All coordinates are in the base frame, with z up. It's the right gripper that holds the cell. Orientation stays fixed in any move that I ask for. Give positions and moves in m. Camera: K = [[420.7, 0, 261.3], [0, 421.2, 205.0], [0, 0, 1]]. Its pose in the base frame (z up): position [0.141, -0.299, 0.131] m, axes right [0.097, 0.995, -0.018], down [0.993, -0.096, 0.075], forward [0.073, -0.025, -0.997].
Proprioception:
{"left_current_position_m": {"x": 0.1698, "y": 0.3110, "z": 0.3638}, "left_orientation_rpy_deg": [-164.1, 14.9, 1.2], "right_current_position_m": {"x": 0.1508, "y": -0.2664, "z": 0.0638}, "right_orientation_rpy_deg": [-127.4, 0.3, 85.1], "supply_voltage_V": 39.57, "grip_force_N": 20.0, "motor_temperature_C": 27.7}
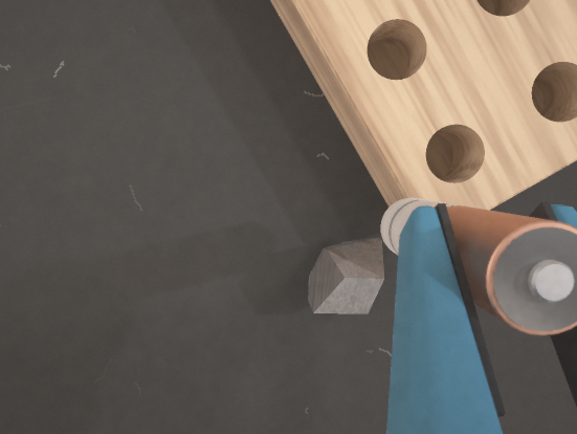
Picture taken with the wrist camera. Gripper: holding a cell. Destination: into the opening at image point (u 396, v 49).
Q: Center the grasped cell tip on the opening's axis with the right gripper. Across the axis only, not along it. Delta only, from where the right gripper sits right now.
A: {"x": -0.0435, "y": 0.0021, "z": 0.0000}
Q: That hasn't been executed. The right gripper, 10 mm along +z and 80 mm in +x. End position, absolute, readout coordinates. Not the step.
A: {"x": 0.2308, "y": -0.2664, "z": 0.0738}
